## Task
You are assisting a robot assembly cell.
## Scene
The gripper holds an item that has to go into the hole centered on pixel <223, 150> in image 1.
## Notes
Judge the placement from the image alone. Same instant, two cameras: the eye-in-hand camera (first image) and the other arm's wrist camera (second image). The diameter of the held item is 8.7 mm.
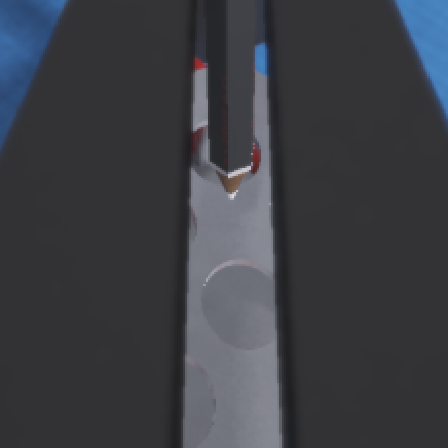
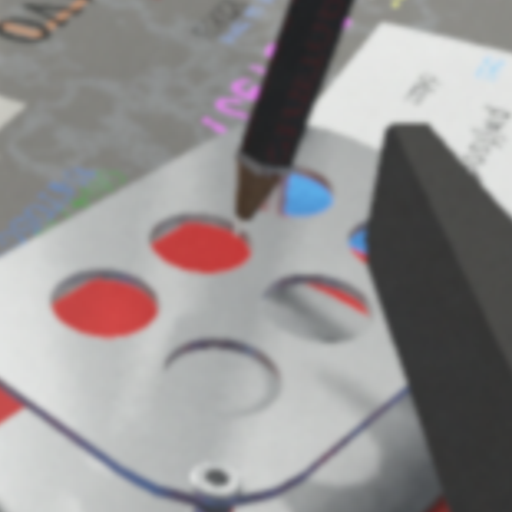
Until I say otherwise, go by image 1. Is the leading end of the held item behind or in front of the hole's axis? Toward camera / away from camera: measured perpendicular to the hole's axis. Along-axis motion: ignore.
in front
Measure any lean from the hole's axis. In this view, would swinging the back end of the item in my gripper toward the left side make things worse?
Yes
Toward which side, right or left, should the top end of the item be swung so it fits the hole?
right
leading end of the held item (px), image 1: (231, 197)
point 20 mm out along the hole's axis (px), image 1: (242, 91)
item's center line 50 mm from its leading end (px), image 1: (230, 15)
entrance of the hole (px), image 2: (222, 376)
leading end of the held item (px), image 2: (236, 233)
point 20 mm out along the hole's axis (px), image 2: (236, 256)
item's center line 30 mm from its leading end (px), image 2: (302, 52)
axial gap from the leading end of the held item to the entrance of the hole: 11 mm
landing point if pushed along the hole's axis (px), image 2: (229, 297)
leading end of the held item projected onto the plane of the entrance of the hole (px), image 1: (220, 230)
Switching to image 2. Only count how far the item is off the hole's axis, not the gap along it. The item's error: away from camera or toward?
Away from the camera.
